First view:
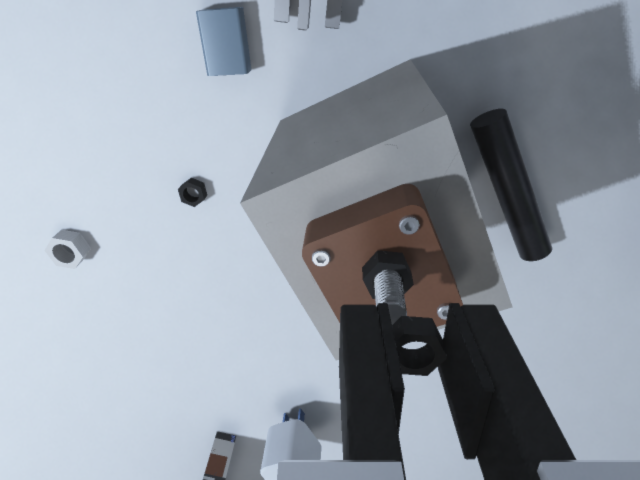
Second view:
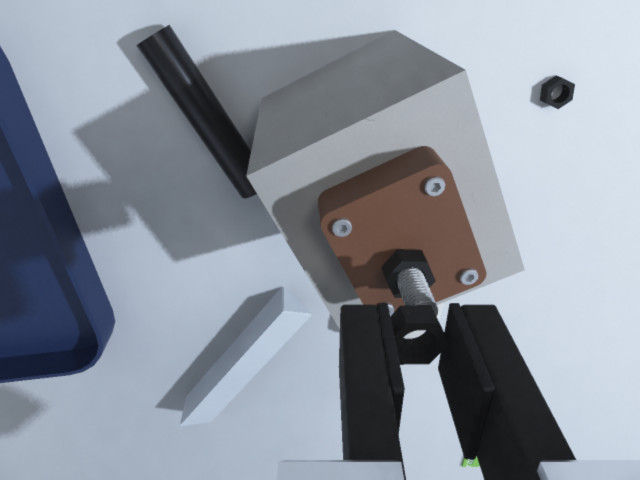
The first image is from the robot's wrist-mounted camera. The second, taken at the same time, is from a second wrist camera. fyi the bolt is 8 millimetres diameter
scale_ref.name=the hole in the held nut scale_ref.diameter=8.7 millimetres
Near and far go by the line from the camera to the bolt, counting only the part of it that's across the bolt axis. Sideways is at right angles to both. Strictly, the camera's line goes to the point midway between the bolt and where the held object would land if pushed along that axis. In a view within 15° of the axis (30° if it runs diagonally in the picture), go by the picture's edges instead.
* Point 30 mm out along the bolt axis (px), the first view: [402, 410]
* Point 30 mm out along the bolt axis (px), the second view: [461, 408]
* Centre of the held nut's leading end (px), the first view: [412, 336]
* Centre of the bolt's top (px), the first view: [391, 315]
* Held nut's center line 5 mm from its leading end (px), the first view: [415, 350]
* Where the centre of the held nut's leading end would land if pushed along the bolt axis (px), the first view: [410, 320]
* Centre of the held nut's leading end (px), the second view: [411, 325]
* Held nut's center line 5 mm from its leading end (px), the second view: [416, 339]

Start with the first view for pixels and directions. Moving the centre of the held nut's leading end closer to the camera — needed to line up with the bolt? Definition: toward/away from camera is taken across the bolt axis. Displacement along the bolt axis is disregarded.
Yes

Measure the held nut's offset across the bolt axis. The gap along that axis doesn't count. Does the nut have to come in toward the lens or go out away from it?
in
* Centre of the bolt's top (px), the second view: [423, 313]
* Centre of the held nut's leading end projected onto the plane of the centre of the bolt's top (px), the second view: [406, 309]
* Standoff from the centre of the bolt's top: 5.9 mm
